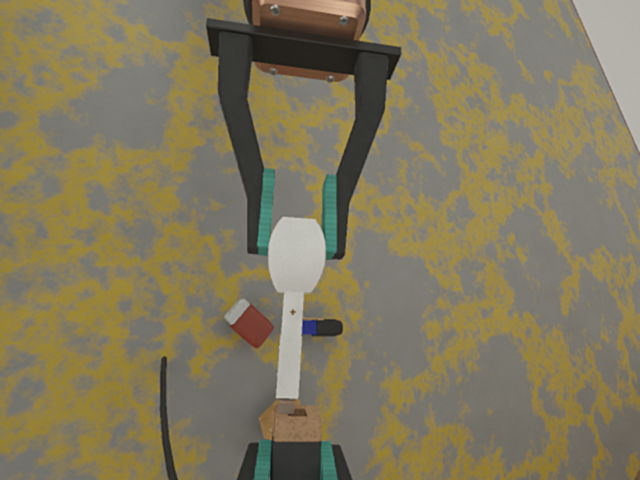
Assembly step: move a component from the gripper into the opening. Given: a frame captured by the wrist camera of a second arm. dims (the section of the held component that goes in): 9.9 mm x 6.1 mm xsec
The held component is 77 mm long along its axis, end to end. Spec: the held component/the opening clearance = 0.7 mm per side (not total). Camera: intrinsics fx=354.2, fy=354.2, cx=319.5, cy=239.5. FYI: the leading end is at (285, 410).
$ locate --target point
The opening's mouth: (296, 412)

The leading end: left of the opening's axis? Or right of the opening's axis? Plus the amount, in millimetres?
Left, 4.3 mm

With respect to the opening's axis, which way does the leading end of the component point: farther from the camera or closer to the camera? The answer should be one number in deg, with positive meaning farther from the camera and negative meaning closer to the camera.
0

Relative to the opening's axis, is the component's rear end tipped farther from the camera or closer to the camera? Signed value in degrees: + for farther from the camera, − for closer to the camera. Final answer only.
0
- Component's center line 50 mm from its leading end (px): (294, 283)
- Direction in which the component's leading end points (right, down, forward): [-0.05, 0.98, -0.20]

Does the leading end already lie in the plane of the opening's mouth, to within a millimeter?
Yes
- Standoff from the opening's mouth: 0.2 mm
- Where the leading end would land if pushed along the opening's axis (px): (285, 411)
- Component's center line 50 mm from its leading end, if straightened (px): (292, 283)
